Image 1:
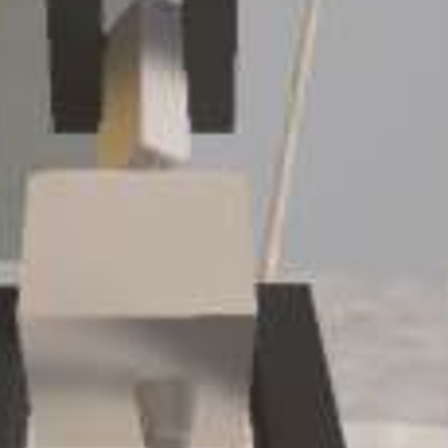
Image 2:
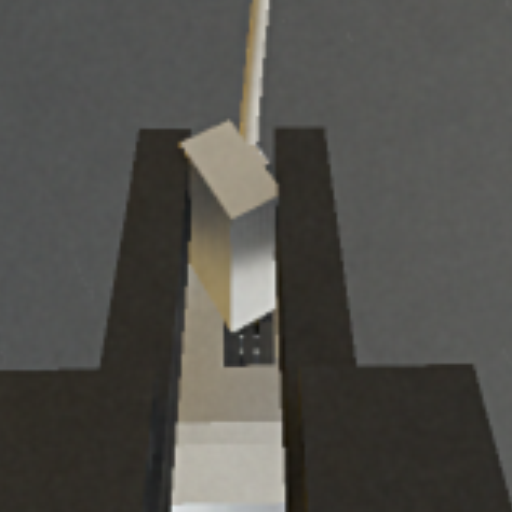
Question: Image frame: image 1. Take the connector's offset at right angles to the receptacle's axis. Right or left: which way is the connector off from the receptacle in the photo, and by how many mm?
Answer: Left, 2.8 mm
